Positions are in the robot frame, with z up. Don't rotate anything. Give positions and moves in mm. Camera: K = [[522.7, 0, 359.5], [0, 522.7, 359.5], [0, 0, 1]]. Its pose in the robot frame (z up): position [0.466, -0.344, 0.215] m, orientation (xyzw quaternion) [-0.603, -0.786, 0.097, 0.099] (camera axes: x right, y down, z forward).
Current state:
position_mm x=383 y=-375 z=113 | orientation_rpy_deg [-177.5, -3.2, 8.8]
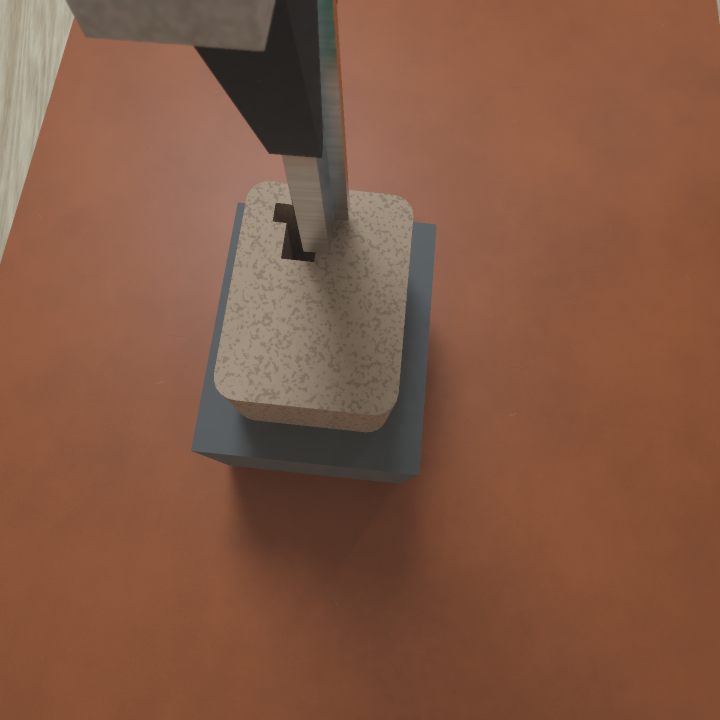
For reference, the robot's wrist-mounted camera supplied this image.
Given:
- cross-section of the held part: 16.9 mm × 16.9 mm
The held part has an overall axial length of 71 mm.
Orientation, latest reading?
[-177.5, -3.2, 8.8]
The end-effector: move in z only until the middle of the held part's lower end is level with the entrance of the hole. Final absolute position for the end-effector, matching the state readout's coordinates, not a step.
x=383 y=-375 z=110
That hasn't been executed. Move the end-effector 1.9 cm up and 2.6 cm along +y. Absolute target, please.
x=383 y=-349 z=132
